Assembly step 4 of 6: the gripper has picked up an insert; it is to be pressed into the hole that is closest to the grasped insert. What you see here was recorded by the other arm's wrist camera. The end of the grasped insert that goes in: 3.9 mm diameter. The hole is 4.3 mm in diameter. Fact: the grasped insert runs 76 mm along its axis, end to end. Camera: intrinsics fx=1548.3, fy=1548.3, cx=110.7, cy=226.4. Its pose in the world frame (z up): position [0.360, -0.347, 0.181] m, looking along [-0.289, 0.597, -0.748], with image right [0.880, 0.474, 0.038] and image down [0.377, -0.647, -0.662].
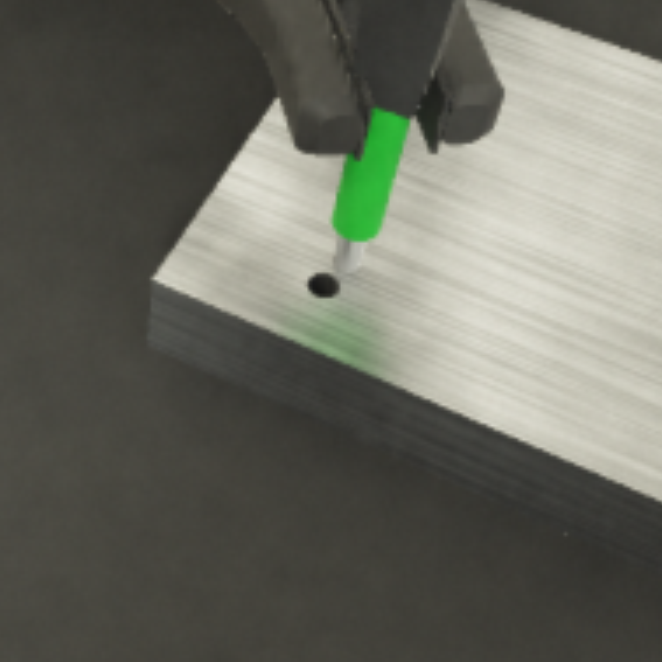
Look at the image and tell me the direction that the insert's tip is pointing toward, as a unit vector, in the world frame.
[-0.01, -0.01, -1.00]
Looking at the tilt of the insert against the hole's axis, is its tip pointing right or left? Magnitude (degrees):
Left, 1°
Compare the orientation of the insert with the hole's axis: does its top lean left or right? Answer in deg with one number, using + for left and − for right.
-1
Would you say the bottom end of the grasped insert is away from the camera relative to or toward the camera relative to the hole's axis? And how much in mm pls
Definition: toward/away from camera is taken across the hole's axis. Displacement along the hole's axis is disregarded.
Away, 5.0 mm
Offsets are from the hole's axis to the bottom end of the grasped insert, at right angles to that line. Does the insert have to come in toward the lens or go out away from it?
in
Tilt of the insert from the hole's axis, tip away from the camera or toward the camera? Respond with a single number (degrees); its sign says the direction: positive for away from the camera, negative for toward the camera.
0
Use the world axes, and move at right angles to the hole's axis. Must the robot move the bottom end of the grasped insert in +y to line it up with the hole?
No
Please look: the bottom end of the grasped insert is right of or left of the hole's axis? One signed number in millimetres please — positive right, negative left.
2.4
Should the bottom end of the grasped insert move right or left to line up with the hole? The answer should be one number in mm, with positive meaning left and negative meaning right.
2.4
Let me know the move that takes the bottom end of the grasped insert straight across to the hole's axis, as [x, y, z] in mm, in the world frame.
[-1.2, -5.4, 0.0]
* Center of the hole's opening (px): (323, 285)
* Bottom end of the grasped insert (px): (346, 262)
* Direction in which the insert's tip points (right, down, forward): [-0.05, 0.66, 0.75]
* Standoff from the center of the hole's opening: 0.2 mm
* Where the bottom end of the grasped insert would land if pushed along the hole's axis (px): (346, 263)
